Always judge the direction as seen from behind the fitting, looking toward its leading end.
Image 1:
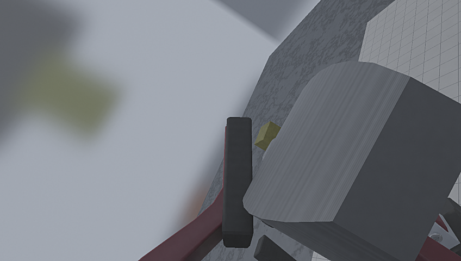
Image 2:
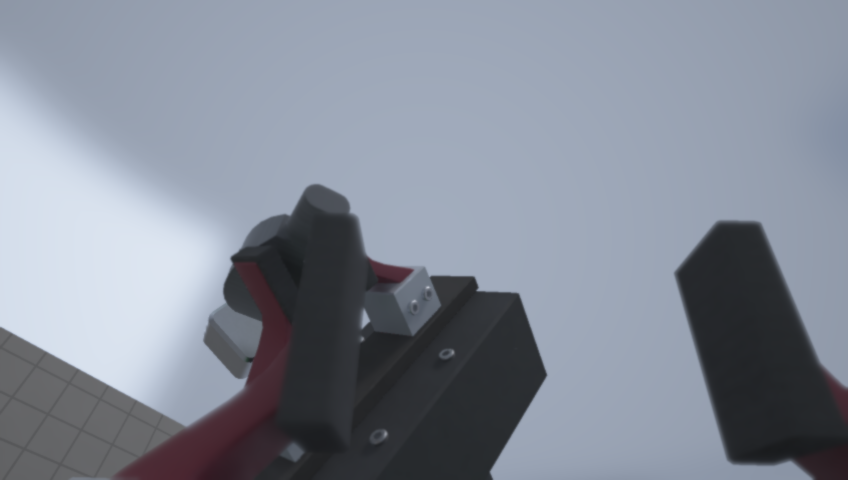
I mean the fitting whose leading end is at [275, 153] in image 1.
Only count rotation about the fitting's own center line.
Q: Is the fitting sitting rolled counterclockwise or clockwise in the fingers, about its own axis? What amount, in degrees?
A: 29° clockwise
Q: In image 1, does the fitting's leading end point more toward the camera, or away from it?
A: away
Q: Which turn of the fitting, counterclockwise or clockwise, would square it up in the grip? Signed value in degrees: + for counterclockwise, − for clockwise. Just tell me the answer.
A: 29
